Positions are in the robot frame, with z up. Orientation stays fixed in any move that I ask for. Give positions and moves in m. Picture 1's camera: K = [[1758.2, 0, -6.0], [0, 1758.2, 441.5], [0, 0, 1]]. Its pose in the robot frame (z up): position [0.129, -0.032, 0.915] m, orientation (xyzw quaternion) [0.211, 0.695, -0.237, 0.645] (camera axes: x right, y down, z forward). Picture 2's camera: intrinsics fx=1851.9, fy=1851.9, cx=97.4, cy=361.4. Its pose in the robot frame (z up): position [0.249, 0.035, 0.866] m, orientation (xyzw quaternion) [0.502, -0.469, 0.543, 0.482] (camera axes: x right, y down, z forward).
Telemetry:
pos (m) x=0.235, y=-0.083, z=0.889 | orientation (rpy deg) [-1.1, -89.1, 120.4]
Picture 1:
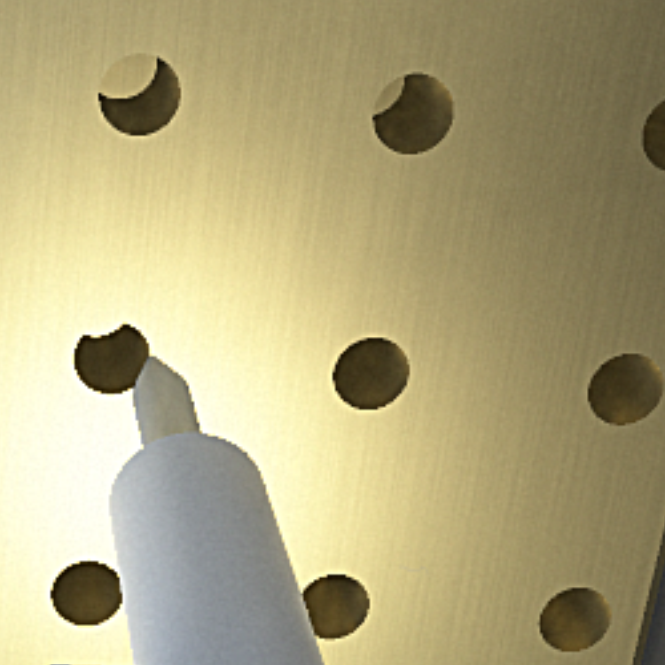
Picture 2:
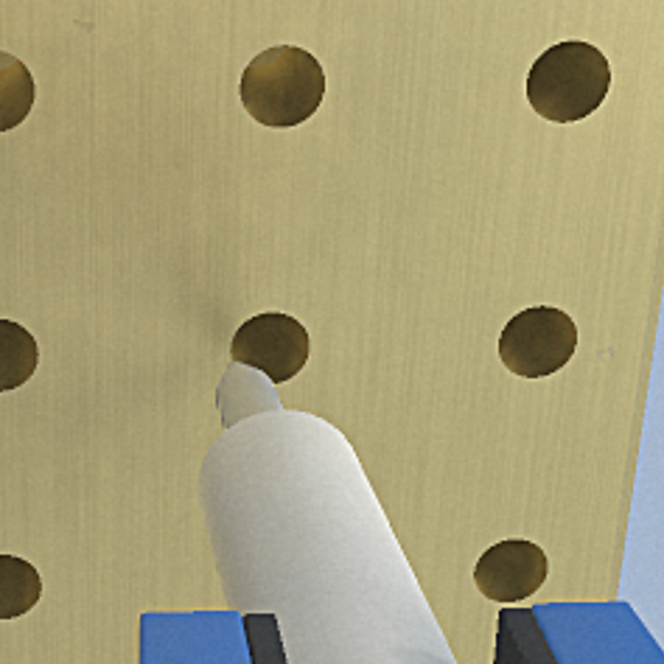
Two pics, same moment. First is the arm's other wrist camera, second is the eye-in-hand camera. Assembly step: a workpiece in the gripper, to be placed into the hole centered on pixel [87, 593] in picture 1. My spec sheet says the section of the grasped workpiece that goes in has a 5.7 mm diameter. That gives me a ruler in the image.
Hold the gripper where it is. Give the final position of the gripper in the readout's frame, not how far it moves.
x=0.235, y=-0.083, z=0.889

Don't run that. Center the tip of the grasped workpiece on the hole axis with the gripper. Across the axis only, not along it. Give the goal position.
x=0.259, y=-0.068, z=0.893
